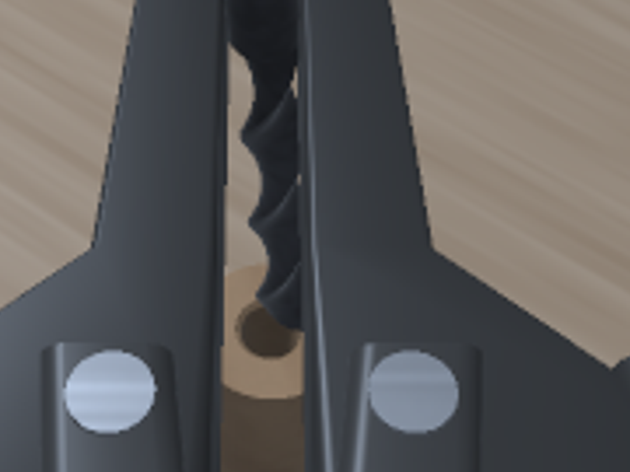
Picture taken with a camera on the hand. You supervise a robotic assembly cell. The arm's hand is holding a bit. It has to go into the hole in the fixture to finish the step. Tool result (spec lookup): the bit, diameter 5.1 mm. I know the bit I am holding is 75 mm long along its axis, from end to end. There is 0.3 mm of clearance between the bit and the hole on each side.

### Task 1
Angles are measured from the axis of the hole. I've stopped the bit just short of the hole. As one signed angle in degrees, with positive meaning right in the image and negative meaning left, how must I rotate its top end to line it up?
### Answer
4°
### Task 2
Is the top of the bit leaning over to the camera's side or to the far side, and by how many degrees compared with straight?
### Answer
To the camera's side, 4 degrees.
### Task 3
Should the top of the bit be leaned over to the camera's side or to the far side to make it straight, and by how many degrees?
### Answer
To the far side, 4 degrees.
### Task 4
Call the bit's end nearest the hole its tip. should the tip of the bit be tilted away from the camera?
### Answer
no
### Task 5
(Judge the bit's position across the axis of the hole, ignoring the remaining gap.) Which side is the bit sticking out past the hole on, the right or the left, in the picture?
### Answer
right
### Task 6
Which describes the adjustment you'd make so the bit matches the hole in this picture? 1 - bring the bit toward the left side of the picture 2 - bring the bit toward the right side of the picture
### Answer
1
